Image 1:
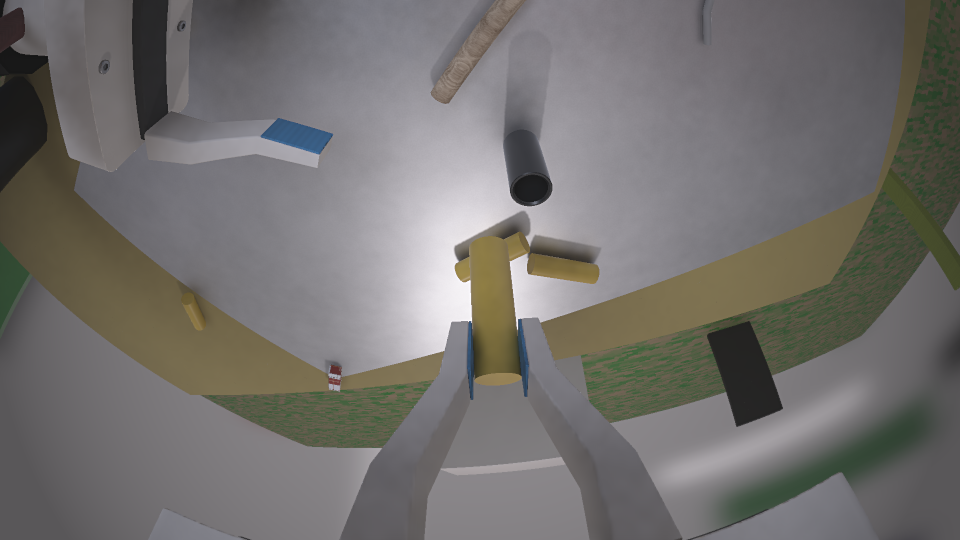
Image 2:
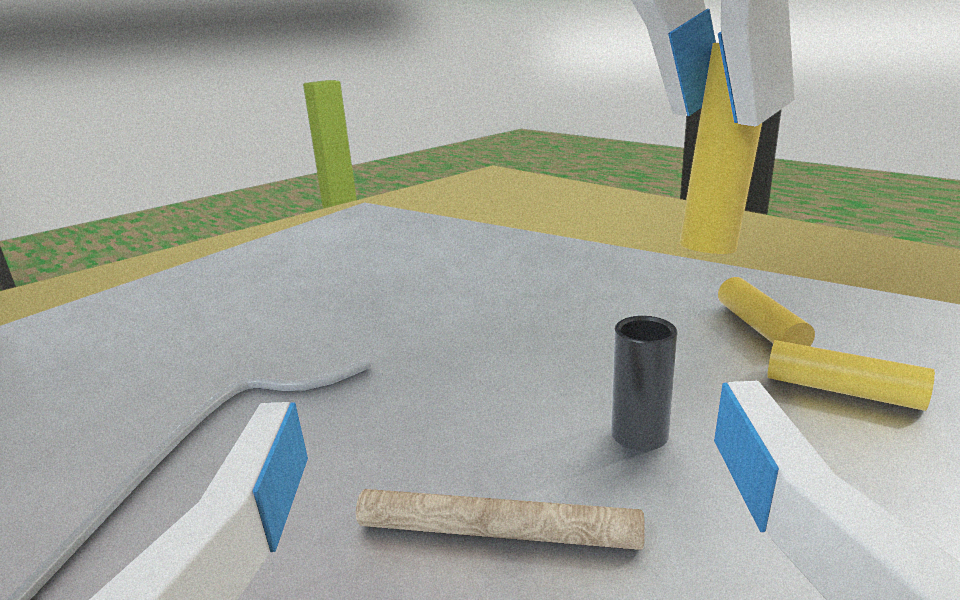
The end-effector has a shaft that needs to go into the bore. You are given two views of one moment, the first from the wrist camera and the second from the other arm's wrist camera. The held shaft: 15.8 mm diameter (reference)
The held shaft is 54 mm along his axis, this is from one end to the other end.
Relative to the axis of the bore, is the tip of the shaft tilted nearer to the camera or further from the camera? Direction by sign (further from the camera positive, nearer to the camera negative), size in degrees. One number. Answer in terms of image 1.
-7.6
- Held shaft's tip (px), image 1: [488, 248]
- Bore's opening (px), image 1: [531, 190]
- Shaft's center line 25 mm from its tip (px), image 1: [492, 302]
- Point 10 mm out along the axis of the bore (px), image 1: [534, 203]
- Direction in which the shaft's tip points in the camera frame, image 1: [-0.05, -0.84, 0.54]
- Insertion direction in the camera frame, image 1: [-0.03, -0.76, 0.65]
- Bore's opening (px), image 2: [645, 328]
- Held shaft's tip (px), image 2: [707, 246]
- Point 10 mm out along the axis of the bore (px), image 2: [647, 301]
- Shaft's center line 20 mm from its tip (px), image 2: [720, 176]
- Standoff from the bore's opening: 35.5 mm
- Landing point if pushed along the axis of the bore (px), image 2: [697, 353]
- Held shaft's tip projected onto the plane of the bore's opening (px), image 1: [485, 194]
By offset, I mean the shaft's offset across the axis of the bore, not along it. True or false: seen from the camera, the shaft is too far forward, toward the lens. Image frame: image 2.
True
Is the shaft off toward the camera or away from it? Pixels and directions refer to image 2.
toward
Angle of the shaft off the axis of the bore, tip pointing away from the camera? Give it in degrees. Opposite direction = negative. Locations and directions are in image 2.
-5.8
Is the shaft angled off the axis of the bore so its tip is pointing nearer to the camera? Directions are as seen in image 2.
Yes
